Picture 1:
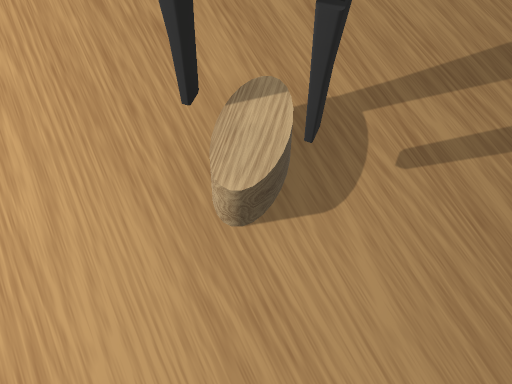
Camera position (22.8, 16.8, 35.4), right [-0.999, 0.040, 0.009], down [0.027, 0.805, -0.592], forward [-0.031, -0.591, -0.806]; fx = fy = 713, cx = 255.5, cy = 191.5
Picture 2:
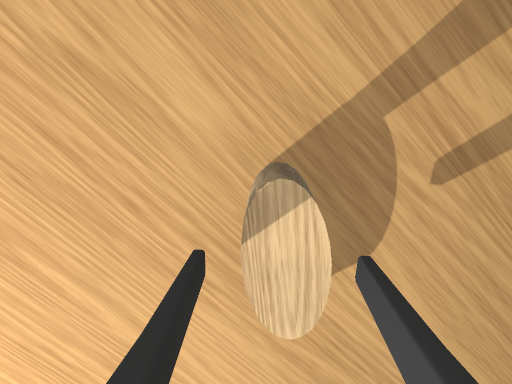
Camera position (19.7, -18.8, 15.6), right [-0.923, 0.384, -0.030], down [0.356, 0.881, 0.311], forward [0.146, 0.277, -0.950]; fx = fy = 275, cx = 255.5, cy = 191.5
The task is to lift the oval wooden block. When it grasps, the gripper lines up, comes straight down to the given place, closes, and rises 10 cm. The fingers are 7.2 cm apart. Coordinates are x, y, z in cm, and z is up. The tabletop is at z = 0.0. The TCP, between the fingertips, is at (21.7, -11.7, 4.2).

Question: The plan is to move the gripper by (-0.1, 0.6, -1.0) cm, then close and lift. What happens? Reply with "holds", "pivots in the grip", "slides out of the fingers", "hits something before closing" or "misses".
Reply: holds

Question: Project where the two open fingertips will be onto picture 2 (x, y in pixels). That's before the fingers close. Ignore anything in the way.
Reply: (215, 260) and (355, 265)

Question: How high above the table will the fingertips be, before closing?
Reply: 3.2 cm
